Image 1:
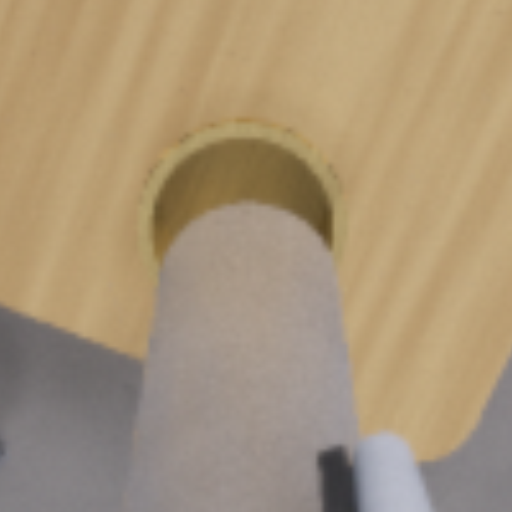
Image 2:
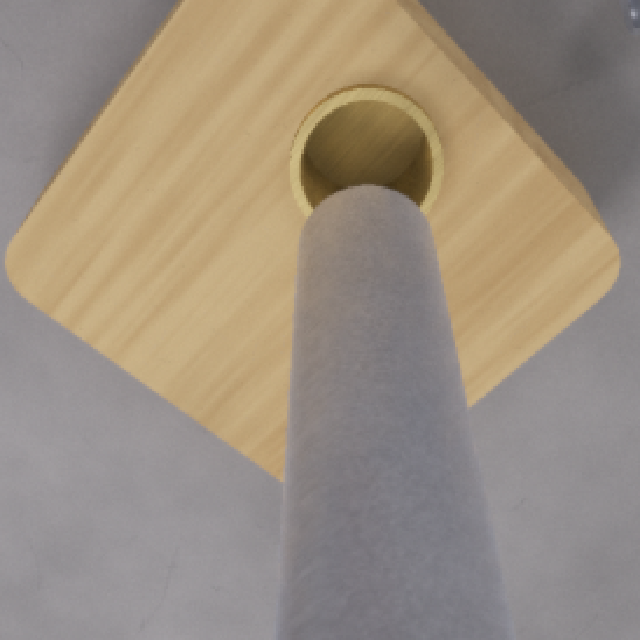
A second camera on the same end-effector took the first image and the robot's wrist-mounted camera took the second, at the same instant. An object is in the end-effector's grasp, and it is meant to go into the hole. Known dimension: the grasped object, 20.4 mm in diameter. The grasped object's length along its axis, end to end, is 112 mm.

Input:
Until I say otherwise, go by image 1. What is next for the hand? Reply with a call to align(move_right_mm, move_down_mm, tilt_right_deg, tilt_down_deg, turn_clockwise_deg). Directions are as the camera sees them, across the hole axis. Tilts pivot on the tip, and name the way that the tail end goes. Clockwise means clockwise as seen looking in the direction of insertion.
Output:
align(-0.8, 0.9, 0, 0, 0)
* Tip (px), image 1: (247, 293)
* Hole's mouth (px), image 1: (242, 229)
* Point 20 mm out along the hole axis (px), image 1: (241, 270)
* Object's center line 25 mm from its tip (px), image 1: (247, 358)
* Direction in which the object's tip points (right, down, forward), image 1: [0.04, -0.43, 0.90]
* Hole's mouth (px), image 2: (366, 171)
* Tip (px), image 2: (366, 254)
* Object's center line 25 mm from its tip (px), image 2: (371, 336)
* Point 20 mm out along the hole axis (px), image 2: (370, 215)
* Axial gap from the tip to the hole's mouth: 33.3 mm
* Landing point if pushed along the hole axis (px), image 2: (360, 174)
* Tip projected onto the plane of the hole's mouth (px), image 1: (248, 223)
